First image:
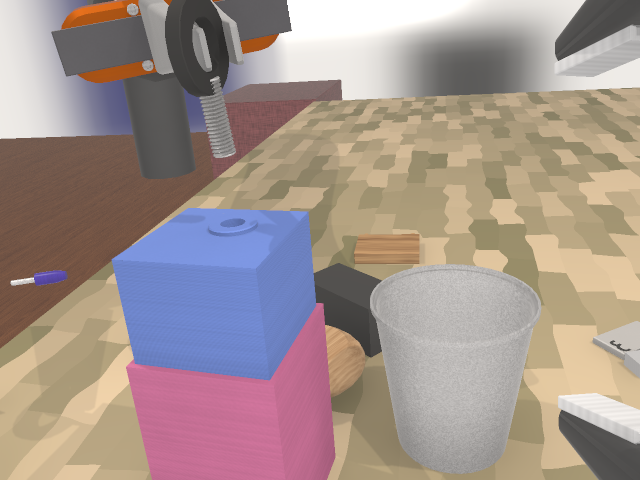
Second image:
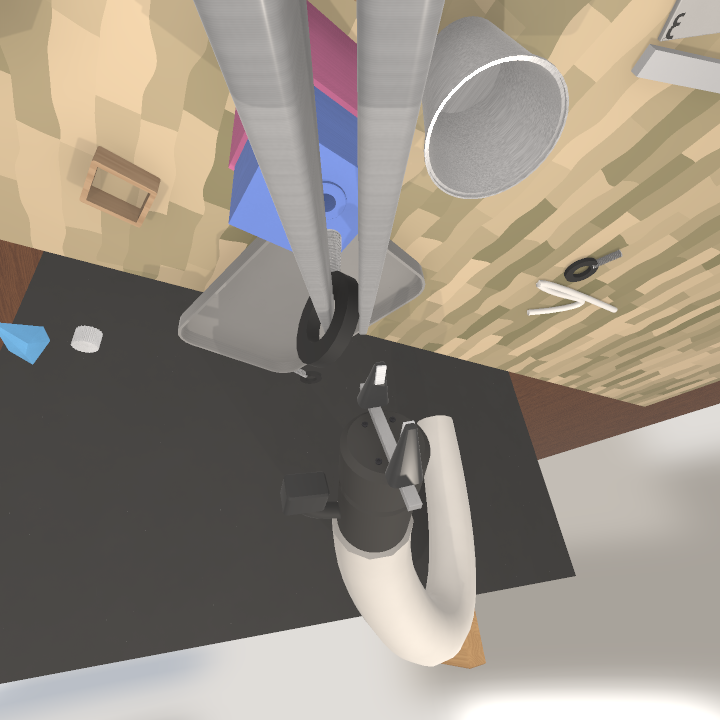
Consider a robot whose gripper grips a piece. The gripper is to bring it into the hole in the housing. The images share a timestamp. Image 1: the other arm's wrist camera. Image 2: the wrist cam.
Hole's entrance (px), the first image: [232, 222]
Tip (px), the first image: [224, 154]
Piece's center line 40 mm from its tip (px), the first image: [196, 30]
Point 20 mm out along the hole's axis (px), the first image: [225, 166]
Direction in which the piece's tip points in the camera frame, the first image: [0.15, 0.89, 0.43]
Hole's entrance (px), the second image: [325, 203]
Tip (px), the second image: [330, 236]
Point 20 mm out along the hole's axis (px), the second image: [327, 238]
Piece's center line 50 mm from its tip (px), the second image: [324, 360]
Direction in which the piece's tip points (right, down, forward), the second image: [0.00, -0.89, 0.45]
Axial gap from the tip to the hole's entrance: 23.2 mm
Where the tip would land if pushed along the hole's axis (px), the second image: [327, 194]
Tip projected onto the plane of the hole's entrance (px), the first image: [233, 219]
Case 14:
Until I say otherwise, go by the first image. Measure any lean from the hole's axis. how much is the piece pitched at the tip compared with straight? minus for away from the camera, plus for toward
-3.2°
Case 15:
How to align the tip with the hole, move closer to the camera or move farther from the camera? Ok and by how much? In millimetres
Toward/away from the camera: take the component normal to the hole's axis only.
Closer, 3.8 mm
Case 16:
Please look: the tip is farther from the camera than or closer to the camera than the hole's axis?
Farther
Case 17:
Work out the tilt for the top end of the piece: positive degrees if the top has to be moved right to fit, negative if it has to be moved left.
+5.1°
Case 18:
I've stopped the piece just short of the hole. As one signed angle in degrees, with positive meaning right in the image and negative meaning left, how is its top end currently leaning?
-5.1°
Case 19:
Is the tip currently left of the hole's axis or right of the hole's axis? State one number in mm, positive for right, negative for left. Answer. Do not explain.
0.5
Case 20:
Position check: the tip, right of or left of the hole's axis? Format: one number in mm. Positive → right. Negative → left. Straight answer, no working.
0.5
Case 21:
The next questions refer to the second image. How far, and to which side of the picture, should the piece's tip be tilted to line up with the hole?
5.6° to the left
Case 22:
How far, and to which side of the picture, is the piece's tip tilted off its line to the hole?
5.6° to the right
